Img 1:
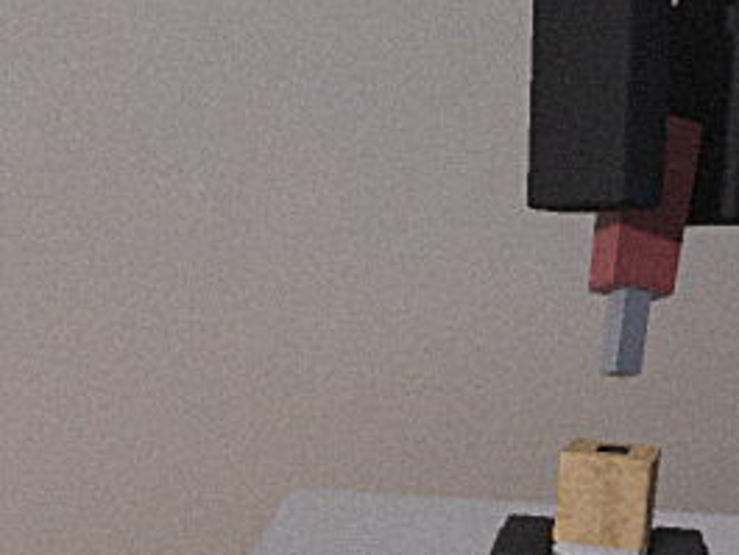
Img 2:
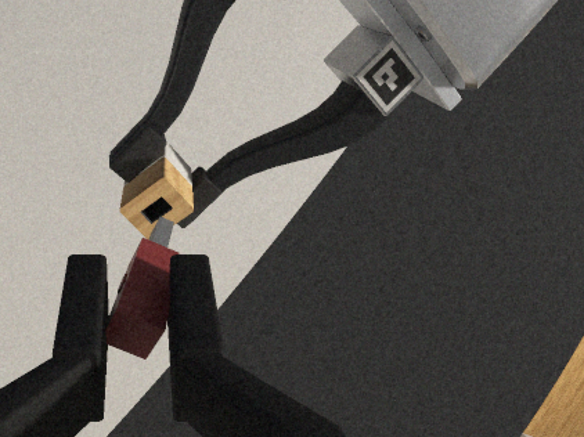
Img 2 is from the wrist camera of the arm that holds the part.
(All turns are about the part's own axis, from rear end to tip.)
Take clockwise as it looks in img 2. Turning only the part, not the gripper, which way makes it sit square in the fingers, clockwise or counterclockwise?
counterclockwise
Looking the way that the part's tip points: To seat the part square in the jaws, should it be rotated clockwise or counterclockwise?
counterclockwise
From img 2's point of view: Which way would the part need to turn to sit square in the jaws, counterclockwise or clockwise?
counterclockwise
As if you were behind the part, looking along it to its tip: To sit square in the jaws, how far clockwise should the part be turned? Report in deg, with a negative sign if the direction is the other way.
-20.2
